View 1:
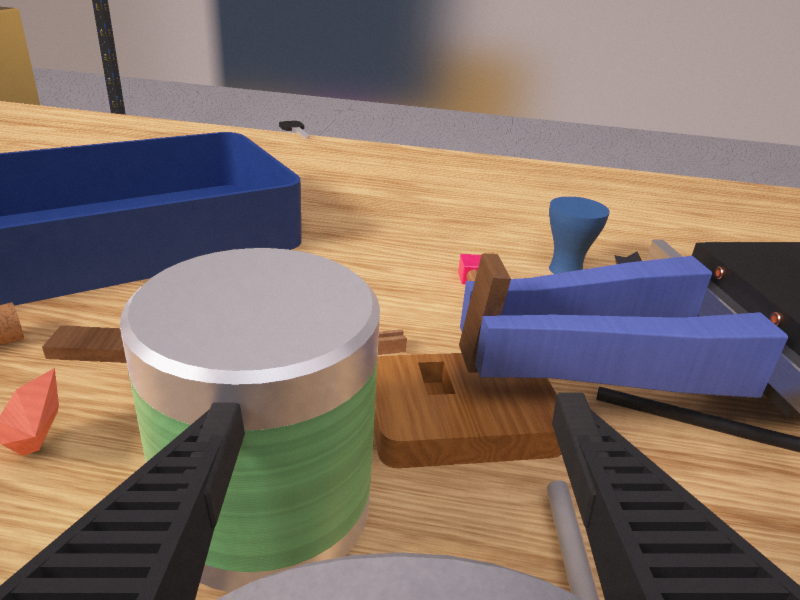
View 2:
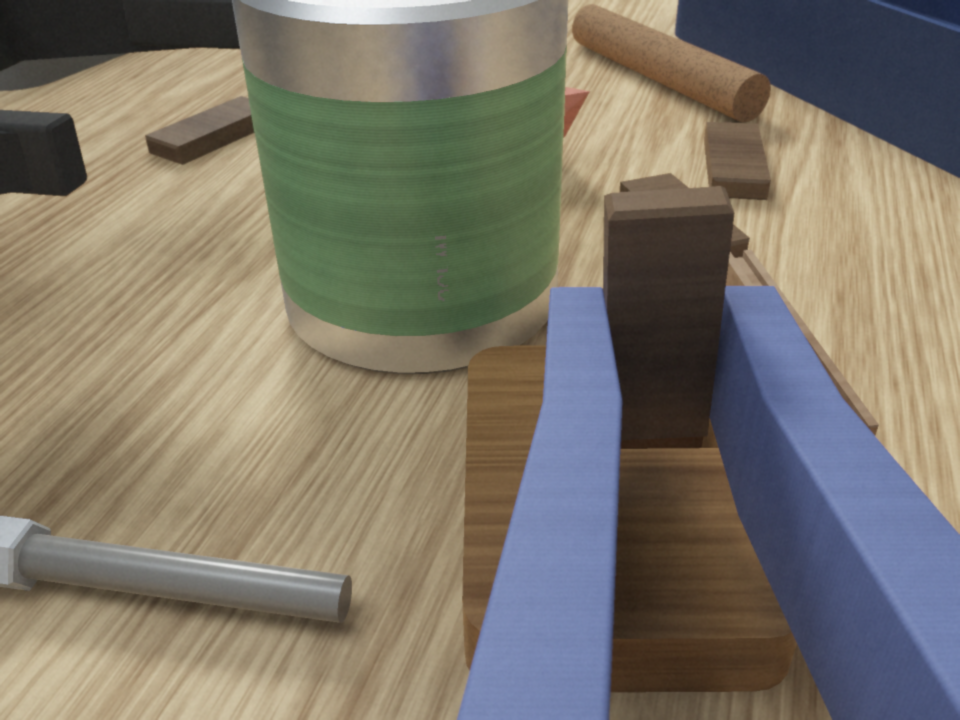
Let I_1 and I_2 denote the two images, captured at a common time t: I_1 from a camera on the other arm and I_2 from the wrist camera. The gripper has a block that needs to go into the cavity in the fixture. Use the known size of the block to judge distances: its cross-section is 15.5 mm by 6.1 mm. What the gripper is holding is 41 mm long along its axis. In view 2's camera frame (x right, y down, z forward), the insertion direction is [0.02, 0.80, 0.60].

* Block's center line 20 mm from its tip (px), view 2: (659, 328)
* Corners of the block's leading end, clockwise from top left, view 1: (460, 348), (472, 348), (481, 372), (469, 372)
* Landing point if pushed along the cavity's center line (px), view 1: (467, 381)
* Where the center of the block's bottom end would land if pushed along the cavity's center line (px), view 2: (647, 474)
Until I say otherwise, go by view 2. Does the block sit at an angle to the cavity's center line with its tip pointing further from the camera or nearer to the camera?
Further
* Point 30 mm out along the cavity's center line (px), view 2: (675, 278)
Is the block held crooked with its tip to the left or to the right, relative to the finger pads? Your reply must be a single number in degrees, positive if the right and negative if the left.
3
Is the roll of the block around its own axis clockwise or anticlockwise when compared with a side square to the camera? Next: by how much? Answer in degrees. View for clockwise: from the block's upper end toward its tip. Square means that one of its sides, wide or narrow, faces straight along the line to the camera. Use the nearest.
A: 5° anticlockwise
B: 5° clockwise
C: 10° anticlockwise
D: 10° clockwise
C
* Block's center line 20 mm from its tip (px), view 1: (482, 315)
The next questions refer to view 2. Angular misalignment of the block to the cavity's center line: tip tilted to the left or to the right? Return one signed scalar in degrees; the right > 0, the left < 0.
2
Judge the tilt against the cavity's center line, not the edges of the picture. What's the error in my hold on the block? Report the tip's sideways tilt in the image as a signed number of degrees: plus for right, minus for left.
2°
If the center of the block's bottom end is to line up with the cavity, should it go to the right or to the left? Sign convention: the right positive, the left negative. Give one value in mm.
0.5
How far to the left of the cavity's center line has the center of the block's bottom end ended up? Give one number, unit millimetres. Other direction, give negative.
0.5
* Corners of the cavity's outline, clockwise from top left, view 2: (595, 409), (708, 408), (720, 448), (601, 449)
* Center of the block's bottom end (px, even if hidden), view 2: (653, 428)
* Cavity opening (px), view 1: (436, 377)
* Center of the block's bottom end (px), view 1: (470, 360)
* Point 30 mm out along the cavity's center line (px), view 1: (444, 309)
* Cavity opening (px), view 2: (656, 428)
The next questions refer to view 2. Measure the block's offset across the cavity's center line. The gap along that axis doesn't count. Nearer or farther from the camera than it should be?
nearer
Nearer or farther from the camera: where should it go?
farther
